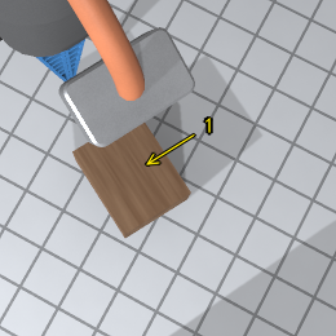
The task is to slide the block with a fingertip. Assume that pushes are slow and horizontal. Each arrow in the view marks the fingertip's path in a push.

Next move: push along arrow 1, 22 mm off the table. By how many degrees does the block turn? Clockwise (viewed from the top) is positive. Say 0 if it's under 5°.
0
